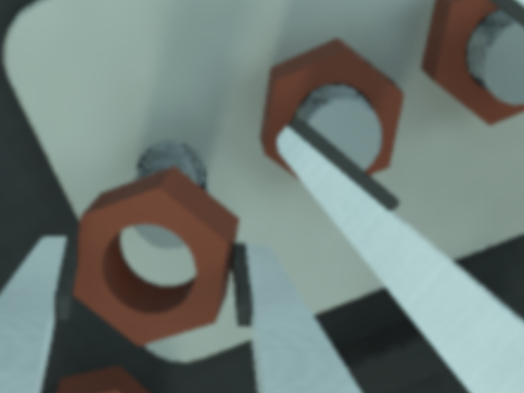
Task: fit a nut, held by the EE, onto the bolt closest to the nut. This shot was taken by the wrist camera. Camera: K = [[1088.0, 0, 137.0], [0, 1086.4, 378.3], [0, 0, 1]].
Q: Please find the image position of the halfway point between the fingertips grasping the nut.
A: (155, 249)
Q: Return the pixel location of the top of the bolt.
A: (170, 212)
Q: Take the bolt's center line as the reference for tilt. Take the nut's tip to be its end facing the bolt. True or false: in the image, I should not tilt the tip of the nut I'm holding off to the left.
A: False
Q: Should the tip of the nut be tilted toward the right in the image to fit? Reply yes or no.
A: no
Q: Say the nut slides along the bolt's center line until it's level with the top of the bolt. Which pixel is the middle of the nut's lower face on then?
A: (165, 212)
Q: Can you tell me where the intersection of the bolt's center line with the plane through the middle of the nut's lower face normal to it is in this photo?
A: (169, 243)
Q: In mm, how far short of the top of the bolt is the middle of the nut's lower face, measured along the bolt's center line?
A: 17.8 mm
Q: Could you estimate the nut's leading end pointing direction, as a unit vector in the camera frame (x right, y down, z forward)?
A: [0.23, -0.44, 0.87]
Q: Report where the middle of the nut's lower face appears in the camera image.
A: (164, 243)
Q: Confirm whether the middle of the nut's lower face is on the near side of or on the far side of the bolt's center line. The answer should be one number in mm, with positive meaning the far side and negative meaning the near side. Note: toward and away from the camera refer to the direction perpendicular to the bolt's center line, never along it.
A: 0.0
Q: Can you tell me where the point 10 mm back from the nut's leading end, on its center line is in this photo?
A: (152, 262)
